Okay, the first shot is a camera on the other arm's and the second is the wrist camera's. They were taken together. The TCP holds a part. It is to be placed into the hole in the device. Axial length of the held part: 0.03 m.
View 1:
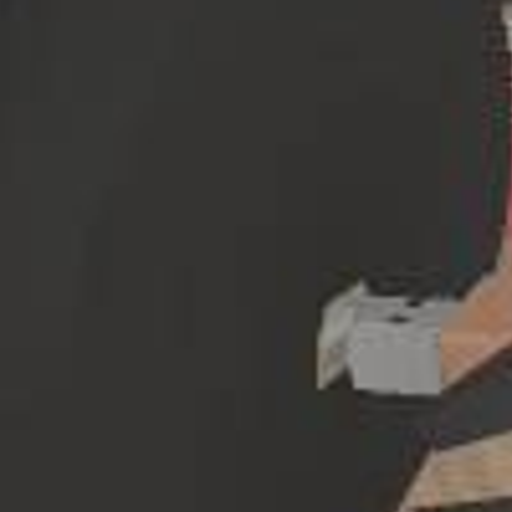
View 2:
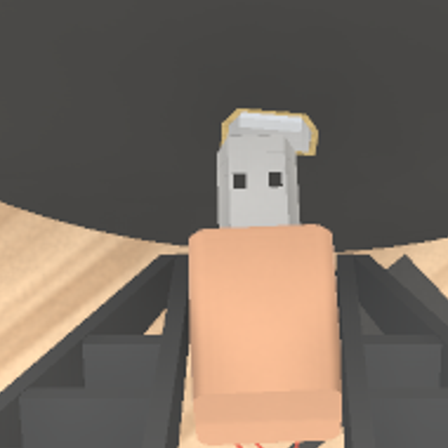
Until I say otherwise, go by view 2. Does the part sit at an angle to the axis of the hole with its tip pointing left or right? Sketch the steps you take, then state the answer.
Tip at (256, 155)
20 mm back along its center line: (264, 325)
If it were straight, that would be at (240, 340)
The difference has a component of 22.0 px right
At about 10.4 px/mm, that's 22.0 / 10.4 = 2.1 mm
Its rear end leans asin(2.1 / 20) = 6° that way, so its tip points left
=> left

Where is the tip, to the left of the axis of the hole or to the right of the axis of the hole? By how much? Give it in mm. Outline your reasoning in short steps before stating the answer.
Tip at (256, 155), hole at (269, 131)
Gap along the axis ≈ 3.2 mm
Pushed straight in, it lands at (258, 127)
Its miss has a component of 11.7 px left
Scale that way ≈ 9.76 px/mm
Offset = 11.7 / 9.76 = 1.2 mm
=> left, 1.2 mm

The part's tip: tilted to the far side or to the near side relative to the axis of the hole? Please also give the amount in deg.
far side, 11°

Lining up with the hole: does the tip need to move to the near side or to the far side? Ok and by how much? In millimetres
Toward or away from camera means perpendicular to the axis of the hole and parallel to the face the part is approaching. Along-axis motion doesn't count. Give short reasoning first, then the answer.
View 2: tip at (256, 155), hole at (269, 131)
View 1: tip at (363, 339), hole at (344, 331)
Let g be the gap along the axis, d the offset away from view 2's camera, and s the offset to the right in view 2
s ≈ -1.2 mm
In view 2 it looks 2.5 mm out along the axis: 0.89 g + 0.45 d = 2.5
In view 1 it looks 0.1 mm across the axis (down is positive): 0.82 d - 0.57 s = 0.1
Solving: g = 3.2 mm, d = -0.7 mm
=> far side, 0.7 mm

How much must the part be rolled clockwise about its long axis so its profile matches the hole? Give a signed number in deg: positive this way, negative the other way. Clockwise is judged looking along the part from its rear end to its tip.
+4
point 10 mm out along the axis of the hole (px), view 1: (425, 358)
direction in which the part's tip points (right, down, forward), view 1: [-0.88, -0.07, 0.47]
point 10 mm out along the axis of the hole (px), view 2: (262, 220)
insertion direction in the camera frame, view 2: [0.07, -0.93, 0.35]
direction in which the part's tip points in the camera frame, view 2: [-0.05, -0.86, 0.52]
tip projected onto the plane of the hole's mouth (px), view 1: (337, 330)
